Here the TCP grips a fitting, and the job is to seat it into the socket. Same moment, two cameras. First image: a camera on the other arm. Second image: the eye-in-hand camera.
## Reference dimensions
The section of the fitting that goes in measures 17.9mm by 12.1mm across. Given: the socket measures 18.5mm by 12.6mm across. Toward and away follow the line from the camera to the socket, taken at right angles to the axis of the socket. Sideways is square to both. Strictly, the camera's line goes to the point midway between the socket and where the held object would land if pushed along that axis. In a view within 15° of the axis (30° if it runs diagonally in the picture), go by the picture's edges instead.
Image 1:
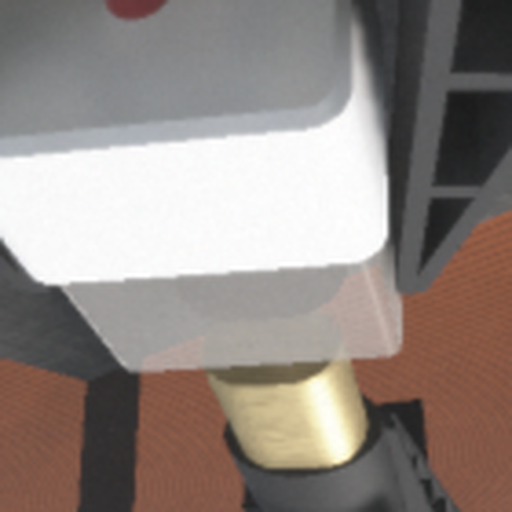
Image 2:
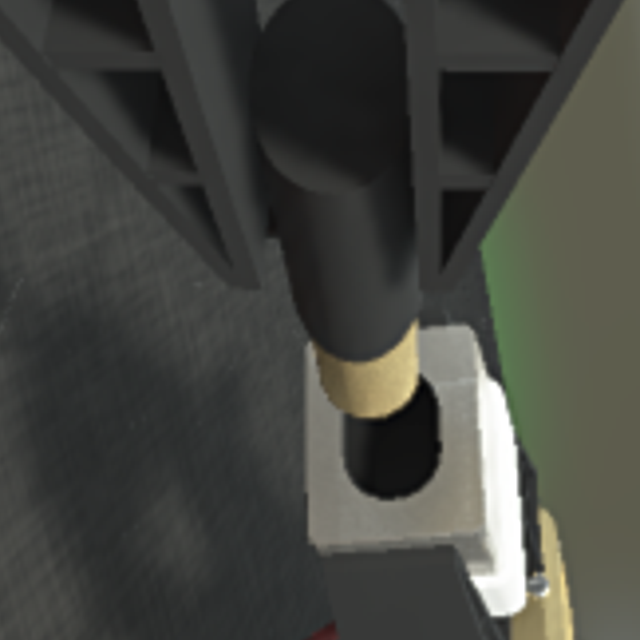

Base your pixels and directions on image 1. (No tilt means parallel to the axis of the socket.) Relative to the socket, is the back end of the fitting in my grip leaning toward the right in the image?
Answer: No

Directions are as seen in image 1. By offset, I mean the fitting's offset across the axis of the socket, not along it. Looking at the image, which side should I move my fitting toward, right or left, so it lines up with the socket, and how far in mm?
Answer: Right, 3.3 mm

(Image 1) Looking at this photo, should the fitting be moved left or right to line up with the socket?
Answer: It should be moved right.

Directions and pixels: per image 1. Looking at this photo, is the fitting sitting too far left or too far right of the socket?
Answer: It's sitting too far left.

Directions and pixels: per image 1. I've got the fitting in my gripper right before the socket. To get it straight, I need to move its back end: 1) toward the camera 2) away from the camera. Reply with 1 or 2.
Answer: 2
